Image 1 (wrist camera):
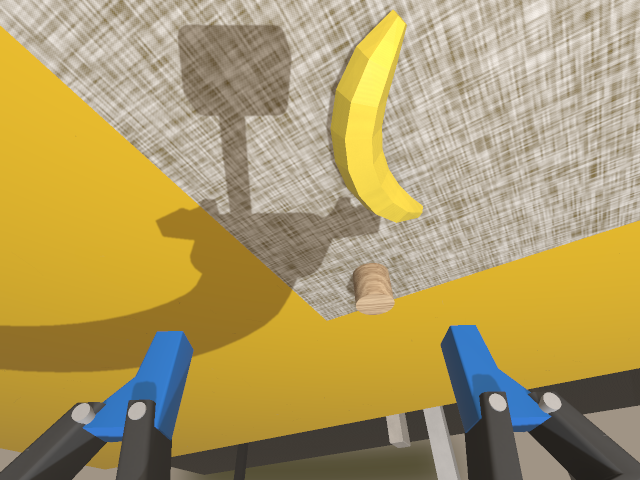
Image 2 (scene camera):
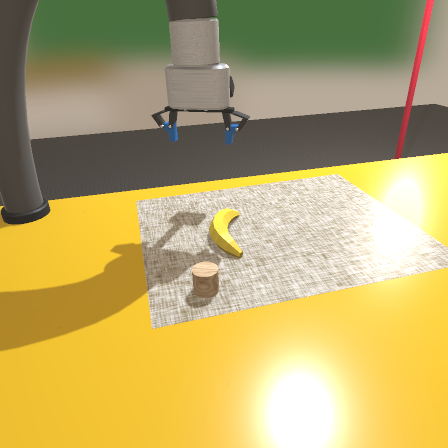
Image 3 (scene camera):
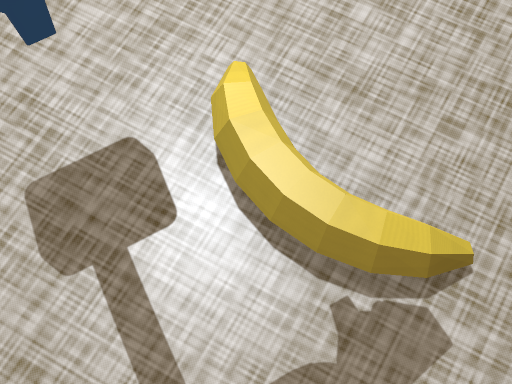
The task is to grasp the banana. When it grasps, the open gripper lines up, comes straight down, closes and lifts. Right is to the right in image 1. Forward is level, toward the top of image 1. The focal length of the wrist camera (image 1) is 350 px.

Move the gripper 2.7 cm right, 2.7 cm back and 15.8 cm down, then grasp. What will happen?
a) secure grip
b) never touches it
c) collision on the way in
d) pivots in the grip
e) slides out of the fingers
a

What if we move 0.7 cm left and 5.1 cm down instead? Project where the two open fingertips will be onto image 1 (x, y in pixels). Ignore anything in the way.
(198, 235) and (397, 232)

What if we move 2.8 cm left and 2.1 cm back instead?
(131, 368) and (360, 363)

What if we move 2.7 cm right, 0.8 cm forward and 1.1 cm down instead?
(267, 300) and (517, 295)

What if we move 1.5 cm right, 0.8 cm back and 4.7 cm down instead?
(250, 252) and (444, 249)

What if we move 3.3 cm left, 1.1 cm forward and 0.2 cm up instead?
(71, 331) and (350, 326)

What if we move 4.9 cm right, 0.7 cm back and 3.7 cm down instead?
(328, 266) and (530, 262)

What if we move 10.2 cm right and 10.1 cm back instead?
(423, 425) and (580, 421)

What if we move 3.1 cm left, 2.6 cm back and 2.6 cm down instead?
(148, 317) and (345, 313)
